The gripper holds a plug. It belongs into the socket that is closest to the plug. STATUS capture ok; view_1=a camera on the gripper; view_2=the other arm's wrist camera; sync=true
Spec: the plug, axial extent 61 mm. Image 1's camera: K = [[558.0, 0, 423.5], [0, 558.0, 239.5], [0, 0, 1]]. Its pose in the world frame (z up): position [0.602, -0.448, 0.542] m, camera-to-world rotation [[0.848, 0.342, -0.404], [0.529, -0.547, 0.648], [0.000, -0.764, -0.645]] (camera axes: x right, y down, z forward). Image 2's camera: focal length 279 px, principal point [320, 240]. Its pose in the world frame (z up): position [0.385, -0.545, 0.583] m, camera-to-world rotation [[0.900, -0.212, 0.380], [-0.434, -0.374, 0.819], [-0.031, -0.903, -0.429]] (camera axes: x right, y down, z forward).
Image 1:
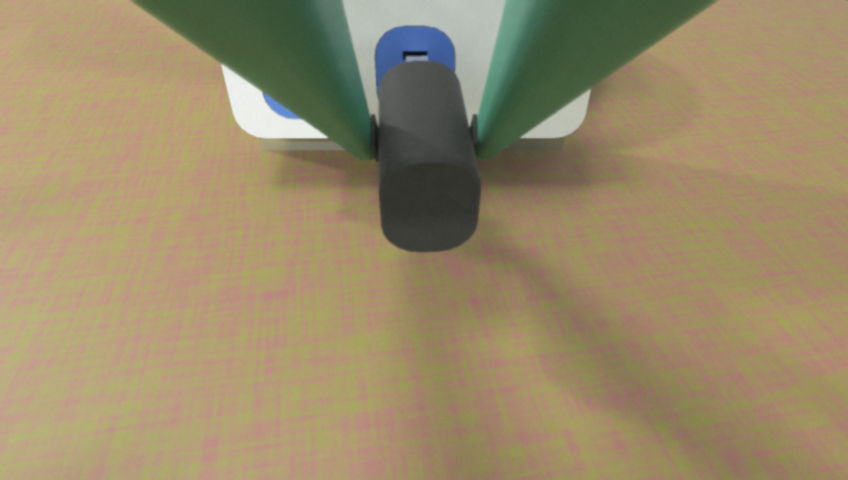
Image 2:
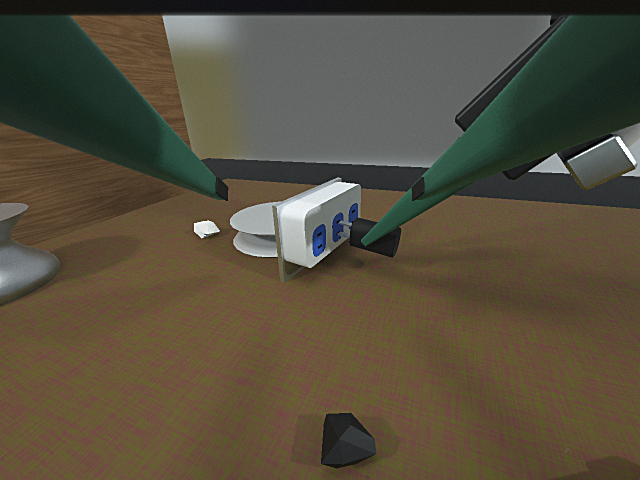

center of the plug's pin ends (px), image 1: [416, 77]
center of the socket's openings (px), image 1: [415, 75]
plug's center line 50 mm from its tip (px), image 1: [427, 181]
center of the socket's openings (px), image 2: [338, 227]
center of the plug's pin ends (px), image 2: [339, 227]
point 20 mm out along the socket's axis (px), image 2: [355, 231]
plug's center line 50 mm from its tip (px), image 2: [386, 240]
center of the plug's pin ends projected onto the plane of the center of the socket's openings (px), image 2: [338, 227]
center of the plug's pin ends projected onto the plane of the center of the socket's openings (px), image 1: [416, 76]
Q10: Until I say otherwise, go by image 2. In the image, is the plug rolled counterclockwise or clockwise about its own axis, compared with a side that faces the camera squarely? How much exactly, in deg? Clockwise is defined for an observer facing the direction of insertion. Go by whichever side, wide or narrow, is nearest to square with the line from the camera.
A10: Hard to tell from this view: somewhere between 2° counterclockwise and 36° counterclockwise. I'd look again from closer, or from another side.
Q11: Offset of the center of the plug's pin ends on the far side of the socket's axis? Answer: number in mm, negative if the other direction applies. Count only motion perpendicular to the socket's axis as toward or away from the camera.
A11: +0.6
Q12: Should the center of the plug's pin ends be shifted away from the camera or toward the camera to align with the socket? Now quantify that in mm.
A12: toward, 0.6 mm
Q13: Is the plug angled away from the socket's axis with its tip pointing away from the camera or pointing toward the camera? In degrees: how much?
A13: toward, 5°
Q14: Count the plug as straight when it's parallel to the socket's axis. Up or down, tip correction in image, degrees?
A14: Down 3°
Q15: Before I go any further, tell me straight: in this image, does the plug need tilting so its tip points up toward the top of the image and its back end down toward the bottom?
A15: No
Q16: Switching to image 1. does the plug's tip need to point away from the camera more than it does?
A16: yes
